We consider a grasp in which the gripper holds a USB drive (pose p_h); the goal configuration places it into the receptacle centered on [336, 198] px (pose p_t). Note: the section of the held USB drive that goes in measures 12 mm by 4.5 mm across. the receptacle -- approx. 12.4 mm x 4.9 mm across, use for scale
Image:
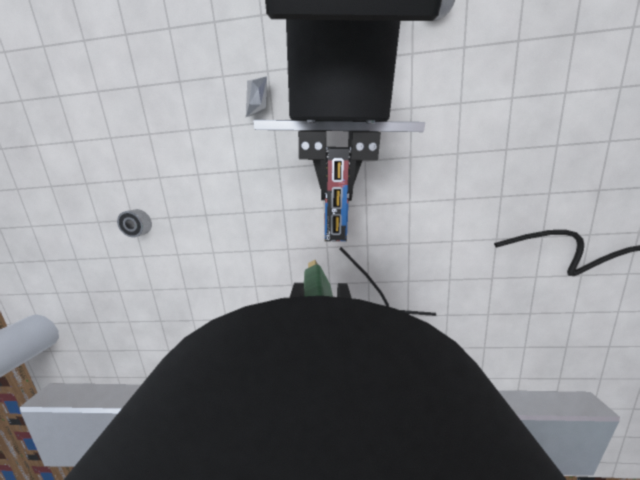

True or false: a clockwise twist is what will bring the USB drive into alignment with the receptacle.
True
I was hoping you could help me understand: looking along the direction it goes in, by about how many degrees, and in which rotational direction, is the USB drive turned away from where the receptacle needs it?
27° counterclockwise
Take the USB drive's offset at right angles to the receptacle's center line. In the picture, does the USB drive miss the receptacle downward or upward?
It misses downward in the picture.
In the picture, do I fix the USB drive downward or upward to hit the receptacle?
Fix it upward in the picture.
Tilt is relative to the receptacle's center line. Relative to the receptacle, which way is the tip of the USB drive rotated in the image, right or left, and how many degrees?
Left, 3 degrees
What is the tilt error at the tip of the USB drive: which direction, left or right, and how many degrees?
Left, 3°
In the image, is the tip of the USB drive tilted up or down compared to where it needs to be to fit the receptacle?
down
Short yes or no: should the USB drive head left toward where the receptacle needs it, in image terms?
No
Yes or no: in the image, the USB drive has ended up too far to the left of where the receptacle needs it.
Yes
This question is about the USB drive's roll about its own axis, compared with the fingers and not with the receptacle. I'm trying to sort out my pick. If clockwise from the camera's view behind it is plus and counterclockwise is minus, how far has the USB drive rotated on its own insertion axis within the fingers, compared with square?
-28°
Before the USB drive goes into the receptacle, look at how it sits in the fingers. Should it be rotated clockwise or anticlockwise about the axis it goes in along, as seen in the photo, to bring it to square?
It should be rotated clockwise.
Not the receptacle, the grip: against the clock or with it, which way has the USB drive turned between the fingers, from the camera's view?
against
